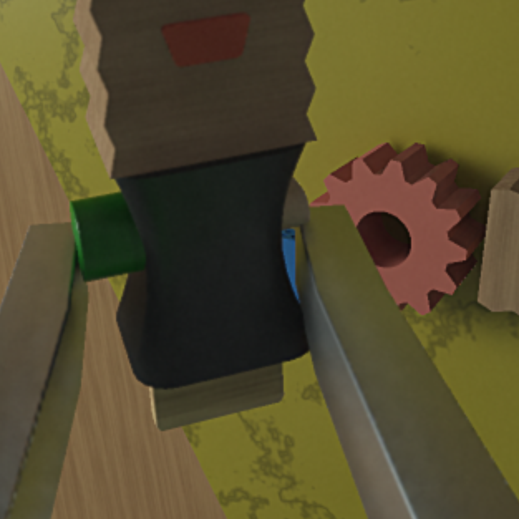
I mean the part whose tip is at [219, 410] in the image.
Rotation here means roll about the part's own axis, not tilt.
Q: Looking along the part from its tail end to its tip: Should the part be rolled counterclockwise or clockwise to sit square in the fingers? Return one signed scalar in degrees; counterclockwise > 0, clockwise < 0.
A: -13
